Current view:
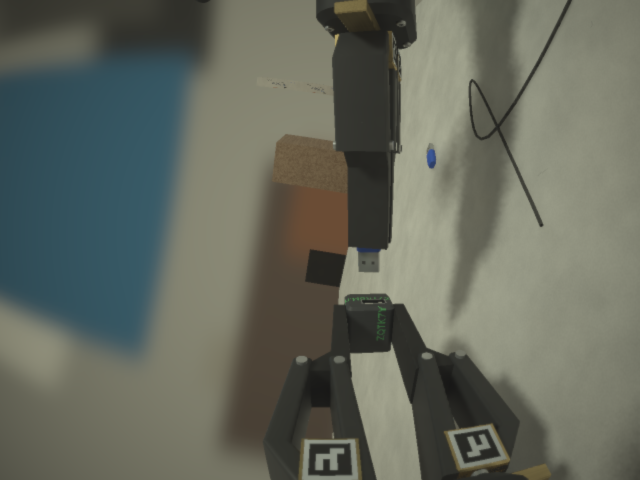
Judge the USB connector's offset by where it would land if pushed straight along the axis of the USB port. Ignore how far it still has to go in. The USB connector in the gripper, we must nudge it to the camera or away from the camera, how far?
To the camera, 14.6 mm.

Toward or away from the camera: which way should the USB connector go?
Toward the camera

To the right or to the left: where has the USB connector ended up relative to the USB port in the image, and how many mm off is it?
To the left, 3.1 mm
